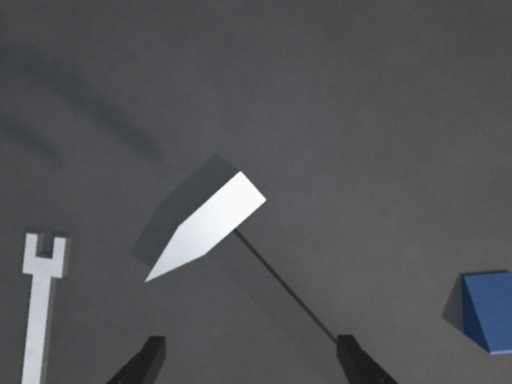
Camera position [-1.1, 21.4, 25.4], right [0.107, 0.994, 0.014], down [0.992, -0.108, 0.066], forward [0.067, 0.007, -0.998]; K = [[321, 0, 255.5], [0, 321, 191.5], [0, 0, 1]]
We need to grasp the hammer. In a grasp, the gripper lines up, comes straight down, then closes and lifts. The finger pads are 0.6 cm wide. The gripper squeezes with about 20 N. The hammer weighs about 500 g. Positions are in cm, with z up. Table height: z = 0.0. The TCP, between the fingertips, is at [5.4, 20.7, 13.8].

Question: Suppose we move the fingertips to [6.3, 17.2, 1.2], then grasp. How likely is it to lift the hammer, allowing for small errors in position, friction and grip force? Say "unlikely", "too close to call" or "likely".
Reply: unlikely

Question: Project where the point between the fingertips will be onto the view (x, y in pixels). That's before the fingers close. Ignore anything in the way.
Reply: [207, 273]

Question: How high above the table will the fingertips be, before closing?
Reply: 1.2 cm

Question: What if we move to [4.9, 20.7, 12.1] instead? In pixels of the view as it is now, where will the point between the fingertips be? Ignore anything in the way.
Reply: [250, 314]

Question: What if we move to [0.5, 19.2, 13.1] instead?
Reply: [200, 219]
